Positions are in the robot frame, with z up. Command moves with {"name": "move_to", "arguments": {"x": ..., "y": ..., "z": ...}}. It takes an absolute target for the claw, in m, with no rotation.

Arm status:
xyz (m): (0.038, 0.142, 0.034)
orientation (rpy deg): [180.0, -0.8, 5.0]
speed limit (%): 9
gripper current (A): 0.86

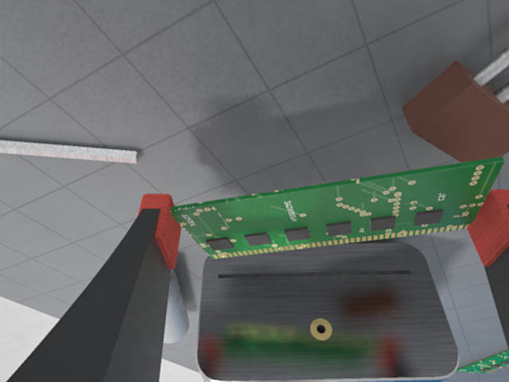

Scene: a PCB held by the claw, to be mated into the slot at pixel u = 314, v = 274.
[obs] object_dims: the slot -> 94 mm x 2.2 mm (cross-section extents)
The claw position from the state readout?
(0.038, 0.142, 0.034)
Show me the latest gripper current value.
0.86 A
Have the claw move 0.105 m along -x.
{"name": "move_to", "arguments": {"x": -0.067, "y": 0.142, "z": 0.034}}
